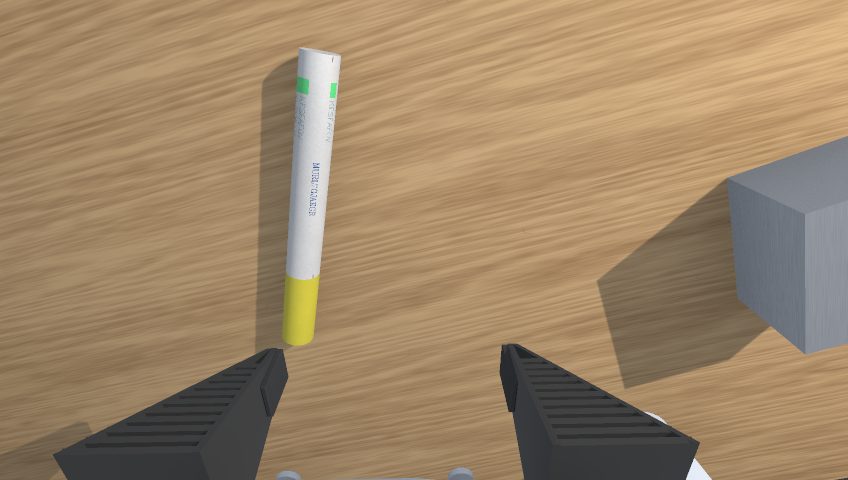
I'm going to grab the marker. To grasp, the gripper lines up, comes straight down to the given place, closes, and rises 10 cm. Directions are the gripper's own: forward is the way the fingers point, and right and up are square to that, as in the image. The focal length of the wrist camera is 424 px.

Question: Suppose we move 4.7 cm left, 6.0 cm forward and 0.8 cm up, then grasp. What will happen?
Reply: The fingers miss it, and close on air.
